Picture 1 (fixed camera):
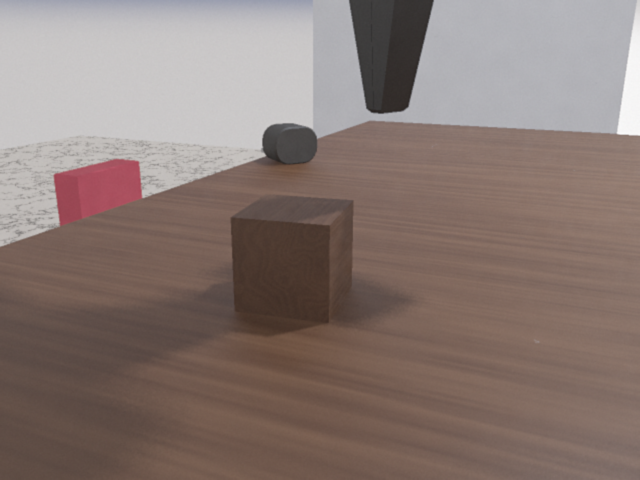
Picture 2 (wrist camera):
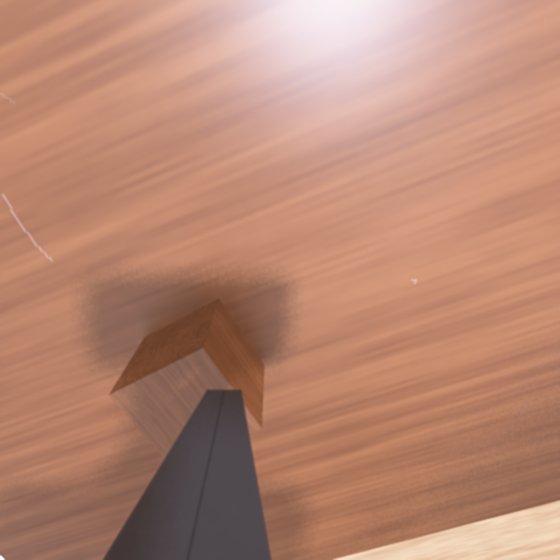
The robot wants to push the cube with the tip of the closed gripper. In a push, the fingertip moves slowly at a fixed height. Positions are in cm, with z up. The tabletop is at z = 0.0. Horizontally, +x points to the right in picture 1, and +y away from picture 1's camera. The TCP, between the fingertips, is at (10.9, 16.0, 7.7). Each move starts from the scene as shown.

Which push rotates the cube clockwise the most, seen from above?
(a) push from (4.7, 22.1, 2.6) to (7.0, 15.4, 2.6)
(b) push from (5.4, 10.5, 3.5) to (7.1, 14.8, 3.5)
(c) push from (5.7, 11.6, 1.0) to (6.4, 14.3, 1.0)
(c)

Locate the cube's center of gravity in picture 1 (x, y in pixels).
(295, 254)
